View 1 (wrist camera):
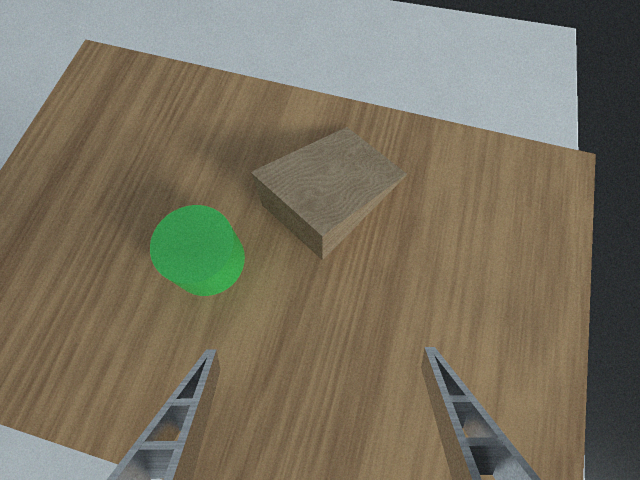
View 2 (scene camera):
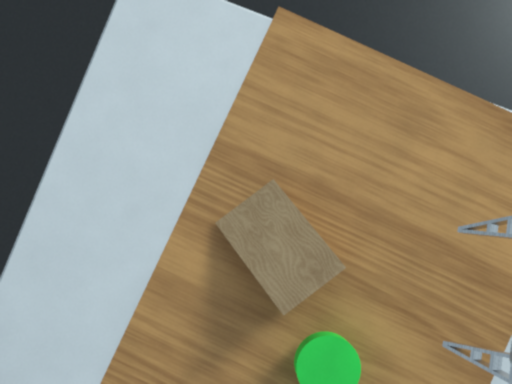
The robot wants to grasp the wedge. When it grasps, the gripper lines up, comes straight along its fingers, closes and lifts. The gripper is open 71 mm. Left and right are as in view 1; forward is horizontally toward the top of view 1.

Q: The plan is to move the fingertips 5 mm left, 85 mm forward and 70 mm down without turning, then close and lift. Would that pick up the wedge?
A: No
